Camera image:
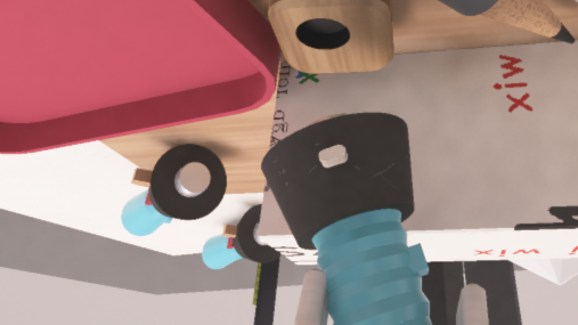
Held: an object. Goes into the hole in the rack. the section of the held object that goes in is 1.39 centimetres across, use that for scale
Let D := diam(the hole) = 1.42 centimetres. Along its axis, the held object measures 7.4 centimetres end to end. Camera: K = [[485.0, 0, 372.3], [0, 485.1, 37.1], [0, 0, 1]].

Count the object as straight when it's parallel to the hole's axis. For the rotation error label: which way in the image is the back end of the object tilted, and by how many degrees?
Right, 17°
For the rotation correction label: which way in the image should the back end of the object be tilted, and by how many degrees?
Left, 17°
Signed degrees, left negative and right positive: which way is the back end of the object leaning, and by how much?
+17°
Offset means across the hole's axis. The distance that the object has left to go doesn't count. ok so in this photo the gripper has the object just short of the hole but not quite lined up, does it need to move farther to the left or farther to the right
farther to the left
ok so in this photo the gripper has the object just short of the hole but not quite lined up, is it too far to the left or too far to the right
too far to the right
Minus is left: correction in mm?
-3 mm
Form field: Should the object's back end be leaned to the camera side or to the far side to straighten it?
The back end should be leaned 2° to the far side.
